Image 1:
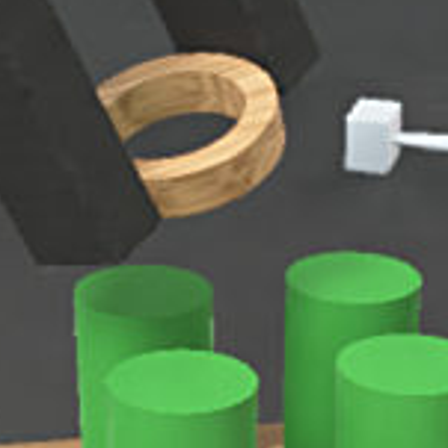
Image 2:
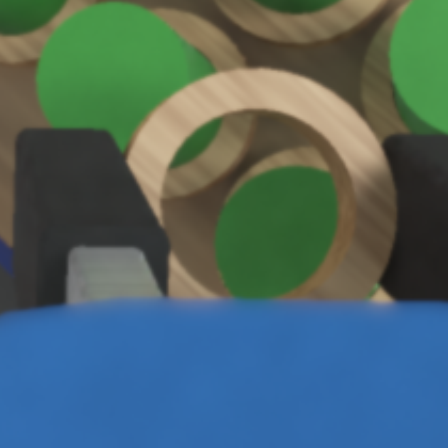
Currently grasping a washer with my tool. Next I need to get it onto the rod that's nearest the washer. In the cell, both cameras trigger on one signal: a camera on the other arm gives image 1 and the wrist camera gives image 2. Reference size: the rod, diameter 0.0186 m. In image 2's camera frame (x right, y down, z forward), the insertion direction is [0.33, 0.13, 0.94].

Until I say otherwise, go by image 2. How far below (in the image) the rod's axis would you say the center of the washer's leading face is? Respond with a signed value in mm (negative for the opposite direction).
-4

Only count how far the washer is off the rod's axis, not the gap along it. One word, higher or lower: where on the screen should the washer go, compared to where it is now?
lower

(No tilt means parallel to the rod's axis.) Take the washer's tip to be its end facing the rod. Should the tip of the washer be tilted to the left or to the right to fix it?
The tip should be tilted to the right.

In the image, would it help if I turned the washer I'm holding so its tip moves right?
Yes

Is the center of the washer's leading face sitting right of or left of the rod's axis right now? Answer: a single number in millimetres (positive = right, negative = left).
-4

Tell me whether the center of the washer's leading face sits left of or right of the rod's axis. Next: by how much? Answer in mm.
left, 4 mm

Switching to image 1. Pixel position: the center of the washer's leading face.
[182, 155]

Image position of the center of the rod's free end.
[143, 290]

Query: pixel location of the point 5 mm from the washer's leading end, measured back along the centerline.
[173, 121]

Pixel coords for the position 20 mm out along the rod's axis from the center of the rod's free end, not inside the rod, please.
[139, 142]

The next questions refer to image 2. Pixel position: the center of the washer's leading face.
[244, 207]

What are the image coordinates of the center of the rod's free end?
[297, 247]

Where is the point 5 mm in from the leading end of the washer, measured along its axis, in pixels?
[255, 206]

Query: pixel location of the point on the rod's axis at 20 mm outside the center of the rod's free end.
[280, 248]

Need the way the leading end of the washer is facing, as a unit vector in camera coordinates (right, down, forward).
[-0.01, 0.13, 0.99]

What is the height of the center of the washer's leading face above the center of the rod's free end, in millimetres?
18 mm

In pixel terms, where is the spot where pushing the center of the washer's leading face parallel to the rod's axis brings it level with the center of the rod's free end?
[263, 211]

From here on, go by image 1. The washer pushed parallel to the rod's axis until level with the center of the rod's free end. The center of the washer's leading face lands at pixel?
[184, 289]
